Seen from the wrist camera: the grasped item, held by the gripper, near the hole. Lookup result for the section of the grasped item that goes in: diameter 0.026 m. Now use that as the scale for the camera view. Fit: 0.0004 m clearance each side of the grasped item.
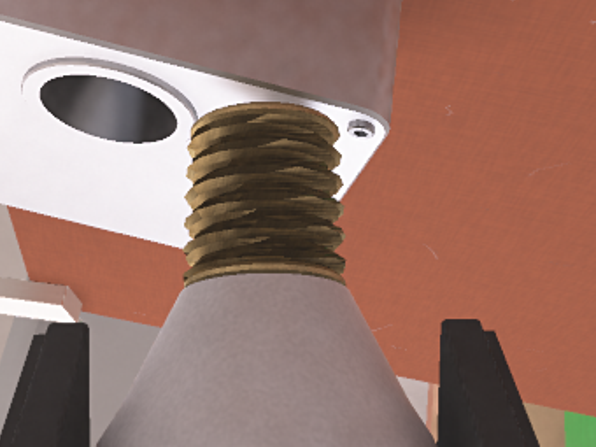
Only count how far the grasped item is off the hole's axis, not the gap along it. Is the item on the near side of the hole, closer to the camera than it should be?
Yes
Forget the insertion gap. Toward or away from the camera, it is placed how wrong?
Too much toward the camera
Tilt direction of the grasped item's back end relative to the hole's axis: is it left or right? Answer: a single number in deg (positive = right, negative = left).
10.8
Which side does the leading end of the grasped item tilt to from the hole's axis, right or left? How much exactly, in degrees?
Left, 10.8°
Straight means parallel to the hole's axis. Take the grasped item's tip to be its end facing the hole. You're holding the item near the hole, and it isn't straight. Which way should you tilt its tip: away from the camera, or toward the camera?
away
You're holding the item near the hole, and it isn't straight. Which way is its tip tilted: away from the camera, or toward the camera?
toward
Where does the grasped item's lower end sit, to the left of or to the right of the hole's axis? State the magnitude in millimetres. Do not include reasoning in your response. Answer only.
Right, 27.7 mm
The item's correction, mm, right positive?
-27.7 mm
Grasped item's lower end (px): (264, 128)
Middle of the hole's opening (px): (108, 110)
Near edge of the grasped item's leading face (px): (276, 101)
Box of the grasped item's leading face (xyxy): [194, 101, 333, 153]
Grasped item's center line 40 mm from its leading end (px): (265, 400)
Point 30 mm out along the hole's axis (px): (59, 275)
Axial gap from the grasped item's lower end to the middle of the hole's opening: 6.2 mm
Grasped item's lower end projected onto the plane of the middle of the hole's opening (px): (270, 95)
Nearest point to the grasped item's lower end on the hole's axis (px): (99, 141)
